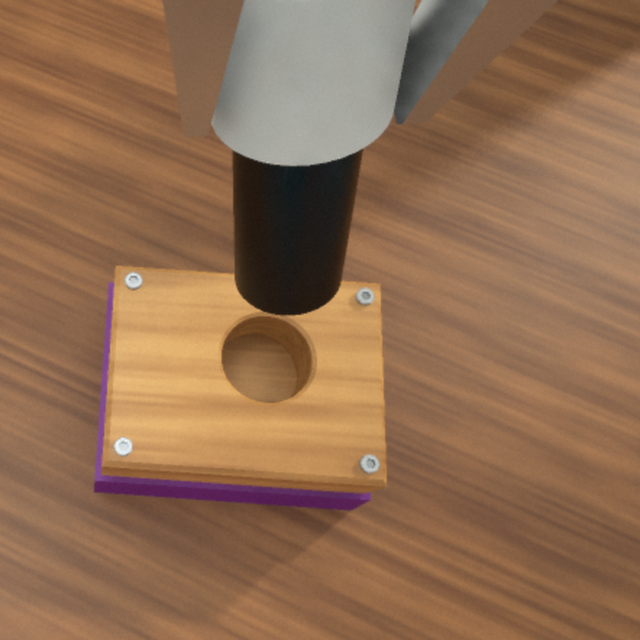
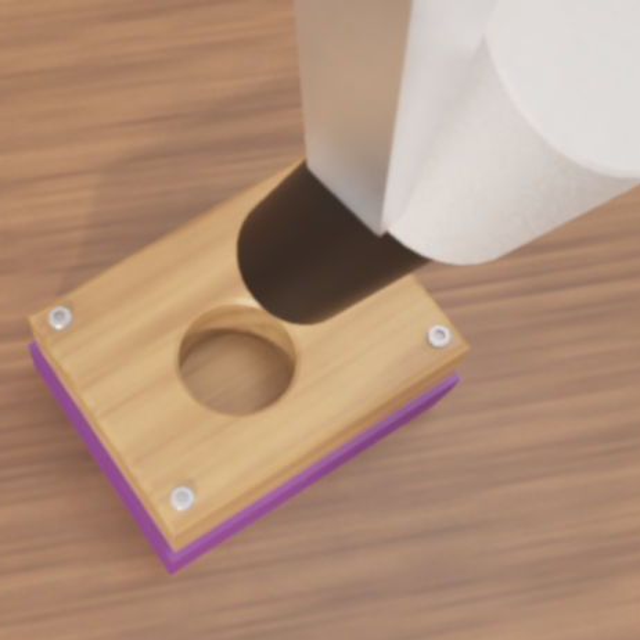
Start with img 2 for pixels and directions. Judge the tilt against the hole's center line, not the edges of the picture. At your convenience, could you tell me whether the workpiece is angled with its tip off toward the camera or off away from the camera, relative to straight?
Away

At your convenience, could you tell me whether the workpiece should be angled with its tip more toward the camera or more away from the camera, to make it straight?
Toward

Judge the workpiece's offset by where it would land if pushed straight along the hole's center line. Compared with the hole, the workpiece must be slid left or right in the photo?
Left

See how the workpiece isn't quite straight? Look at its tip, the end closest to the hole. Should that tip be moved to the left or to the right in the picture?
Right

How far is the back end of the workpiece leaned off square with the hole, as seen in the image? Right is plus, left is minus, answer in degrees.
21°
